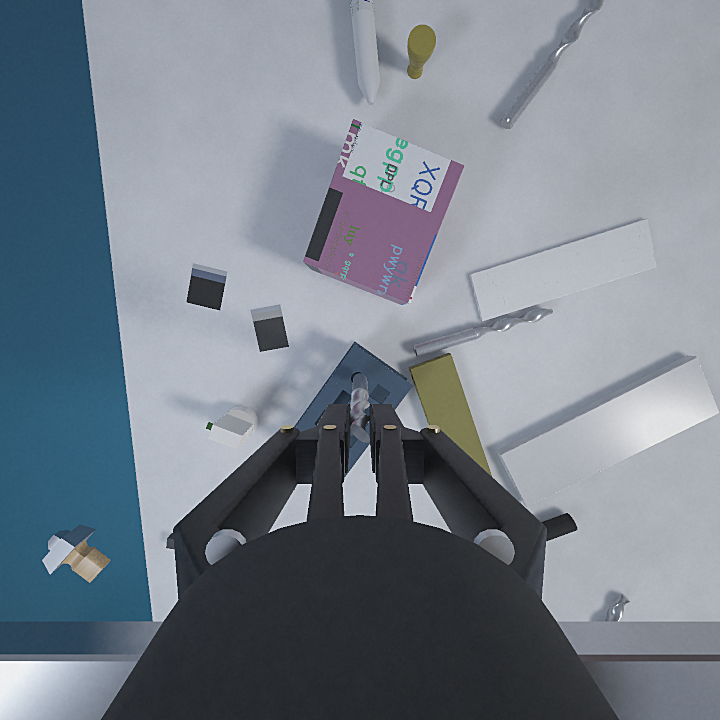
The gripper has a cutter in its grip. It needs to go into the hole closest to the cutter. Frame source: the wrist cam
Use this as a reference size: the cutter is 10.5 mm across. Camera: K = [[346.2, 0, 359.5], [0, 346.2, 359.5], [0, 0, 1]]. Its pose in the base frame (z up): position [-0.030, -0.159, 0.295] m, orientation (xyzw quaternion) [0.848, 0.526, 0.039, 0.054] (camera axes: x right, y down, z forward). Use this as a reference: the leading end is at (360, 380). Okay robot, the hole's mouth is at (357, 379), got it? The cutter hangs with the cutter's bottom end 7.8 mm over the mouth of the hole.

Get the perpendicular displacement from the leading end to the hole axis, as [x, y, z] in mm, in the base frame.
[0.0, -1.7, 0.0]

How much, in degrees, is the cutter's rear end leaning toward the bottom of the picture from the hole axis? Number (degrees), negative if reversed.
0

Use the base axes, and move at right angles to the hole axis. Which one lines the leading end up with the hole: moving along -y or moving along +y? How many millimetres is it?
-y, 1.7 mm

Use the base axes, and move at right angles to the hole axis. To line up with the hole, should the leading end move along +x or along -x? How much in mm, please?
0.0 mm

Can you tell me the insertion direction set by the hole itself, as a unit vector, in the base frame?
[0.00, 0.00, -1.00]

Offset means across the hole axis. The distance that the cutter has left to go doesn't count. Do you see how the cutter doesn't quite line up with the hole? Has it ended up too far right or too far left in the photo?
It's ended up too far right.

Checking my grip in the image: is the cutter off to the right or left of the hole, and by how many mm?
Right, 1.6 mm

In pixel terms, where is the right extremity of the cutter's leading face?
(365, 380)

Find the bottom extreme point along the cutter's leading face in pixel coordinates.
(360, 385)

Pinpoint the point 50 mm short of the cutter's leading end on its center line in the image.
(360, 395)

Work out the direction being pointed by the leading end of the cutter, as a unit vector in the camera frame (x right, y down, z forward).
[0.00, -0.13, 0.99]

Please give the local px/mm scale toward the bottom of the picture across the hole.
1.3

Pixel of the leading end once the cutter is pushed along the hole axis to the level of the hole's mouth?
(359, 378)

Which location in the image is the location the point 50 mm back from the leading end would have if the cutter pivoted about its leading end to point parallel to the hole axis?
(360, 395)
